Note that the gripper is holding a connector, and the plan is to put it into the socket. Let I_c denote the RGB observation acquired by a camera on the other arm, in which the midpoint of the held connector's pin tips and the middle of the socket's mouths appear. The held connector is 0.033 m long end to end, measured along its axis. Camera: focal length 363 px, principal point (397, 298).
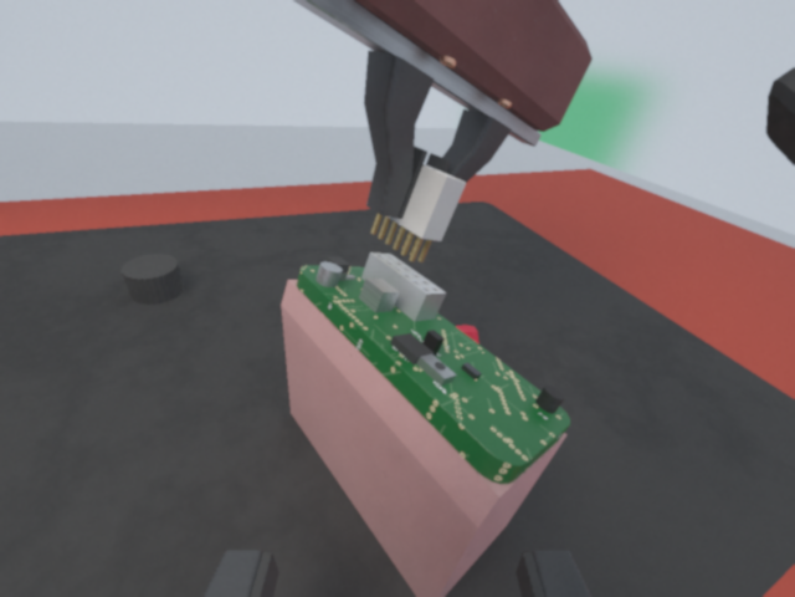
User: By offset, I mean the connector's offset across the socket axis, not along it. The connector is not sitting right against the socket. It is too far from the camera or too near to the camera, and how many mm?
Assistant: Too far from the camera, by 14.7 mm.
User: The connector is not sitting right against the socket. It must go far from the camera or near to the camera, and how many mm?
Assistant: Near to the camera, by 14.7 mm.
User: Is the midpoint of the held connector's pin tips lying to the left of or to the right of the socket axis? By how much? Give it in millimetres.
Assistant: 7.6 mm left
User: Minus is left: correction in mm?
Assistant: 7.6 mm
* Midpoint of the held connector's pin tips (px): (395, 247)
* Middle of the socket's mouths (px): (407, 272)
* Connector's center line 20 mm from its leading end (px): (414, 199)
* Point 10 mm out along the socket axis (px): (417, 247)
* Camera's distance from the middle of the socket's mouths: 13.6 cm
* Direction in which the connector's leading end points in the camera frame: [-0.35, 0.86, 0.37]
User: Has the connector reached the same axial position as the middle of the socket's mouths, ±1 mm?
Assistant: No
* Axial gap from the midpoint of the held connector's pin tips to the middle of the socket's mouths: 3.5 mm
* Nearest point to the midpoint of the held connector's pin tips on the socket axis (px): (410, 263)
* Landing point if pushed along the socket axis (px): (392, 254)
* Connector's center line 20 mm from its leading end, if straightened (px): (414, 199)
